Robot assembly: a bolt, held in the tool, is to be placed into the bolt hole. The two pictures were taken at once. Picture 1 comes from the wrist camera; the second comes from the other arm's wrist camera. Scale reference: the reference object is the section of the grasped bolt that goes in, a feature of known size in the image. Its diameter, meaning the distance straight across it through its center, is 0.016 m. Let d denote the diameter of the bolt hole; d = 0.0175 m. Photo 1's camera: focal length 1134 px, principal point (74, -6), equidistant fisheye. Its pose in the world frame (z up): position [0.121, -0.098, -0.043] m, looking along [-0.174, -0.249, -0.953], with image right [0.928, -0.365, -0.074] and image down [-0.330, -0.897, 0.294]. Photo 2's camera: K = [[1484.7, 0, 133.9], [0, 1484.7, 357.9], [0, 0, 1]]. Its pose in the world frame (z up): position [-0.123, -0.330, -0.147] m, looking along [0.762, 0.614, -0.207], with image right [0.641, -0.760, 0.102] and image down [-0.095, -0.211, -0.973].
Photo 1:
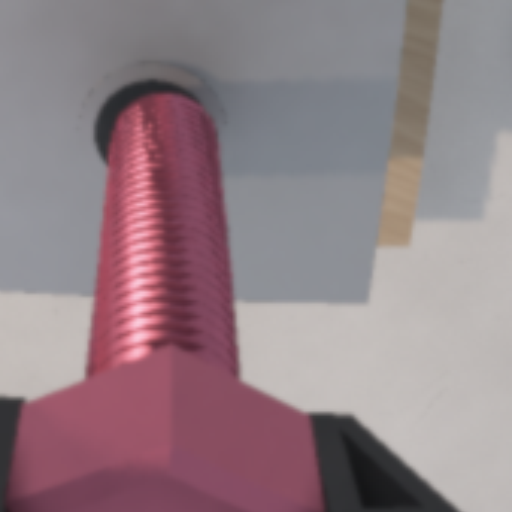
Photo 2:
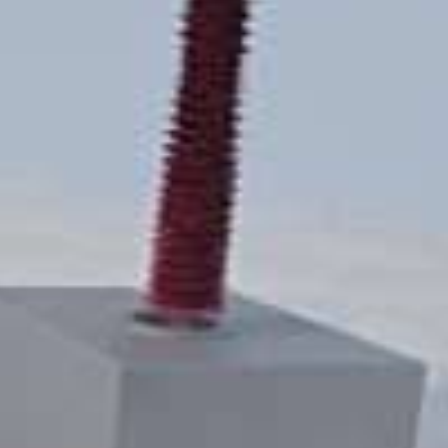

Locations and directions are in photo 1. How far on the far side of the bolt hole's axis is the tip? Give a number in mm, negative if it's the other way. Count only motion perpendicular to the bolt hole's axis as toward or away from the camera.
0
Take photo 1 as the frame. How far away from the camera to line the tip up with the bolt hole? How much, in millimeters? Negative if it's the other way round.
0
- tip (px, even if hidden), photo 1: (164, 140)
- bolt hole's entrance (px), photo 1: (152, 133)
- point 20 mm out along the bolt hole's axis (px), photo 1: (150, 195)
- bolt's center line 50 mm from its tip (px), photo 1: (163, 331)
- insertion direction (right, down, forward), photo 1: [0.07, -0.29, 0.95]
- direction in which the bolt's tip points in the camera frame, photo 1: [0.07, -0.29, 0.95]
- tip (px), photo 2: (184, 308)
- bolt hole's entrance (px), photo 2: (174, 320)
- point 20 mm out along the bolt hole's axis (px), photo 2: (186, 214)
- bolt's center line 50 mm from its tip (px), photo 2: (214, 38)
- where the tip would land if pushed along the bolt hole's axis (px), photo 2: (182, 320)
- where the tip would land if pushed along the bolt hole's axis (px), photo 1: (164, 134)
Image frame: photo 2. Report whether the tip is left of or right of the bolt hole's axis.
right
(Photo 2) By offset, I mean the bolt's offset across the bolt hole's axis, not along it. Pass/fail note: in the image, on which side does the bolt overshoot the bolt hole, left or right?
Right
